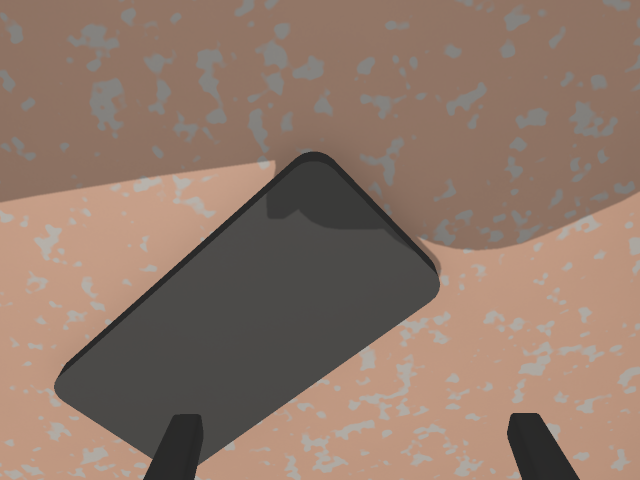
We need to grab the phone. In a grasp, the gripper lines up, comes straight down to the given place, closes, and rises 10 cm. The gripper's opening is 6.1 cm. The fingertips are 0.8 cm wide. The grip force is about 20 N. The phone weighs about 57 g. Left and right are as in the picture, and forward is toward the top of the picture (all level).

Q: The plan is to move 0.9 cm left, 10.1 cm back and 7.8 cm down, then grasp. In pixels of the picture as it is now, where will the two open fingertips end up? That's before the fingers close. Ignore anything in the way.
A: (238, 458) and (390, 457)

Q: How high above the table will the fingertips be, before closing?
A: 0.7 cm

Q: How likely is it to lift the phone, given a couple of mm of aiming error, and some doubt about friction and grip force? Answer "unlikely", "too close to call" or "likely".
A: unlikely
